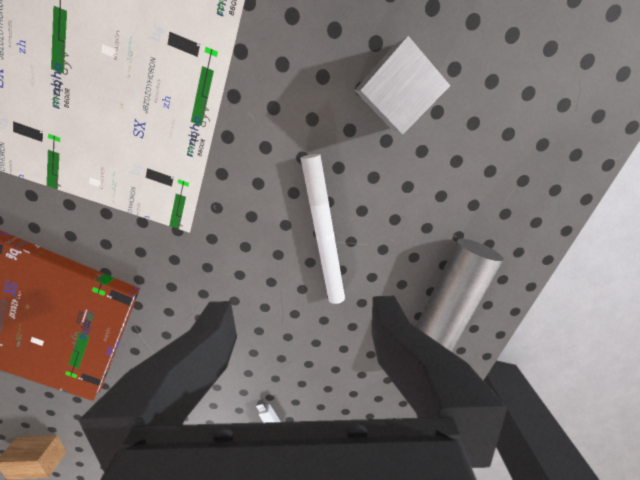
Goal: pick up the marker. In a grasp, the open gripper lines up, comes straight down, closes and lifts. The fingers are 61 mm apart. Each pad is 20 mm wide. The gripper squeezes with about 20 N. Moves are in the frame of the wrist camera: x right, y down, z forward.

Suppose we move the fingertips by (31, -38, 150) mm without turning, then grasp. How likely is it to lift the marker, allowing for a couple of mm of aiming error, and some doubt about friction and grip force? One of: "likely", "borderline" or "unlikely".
borderline

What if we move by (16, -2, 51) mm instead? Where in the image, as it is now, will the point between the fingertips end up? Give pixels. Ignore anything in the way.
(334, 294)

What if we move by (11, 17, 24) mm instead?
(327, 338)

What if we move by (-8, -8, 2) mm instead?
(284, 298)

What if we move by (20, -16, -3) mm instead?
(347, 283)

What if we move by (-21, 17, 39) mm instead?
(268, 330)

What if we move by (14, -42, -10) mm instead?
(335, 221)

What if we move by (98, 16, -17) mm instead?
(551, 370)

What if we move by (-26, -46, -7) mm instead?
(239, 213)
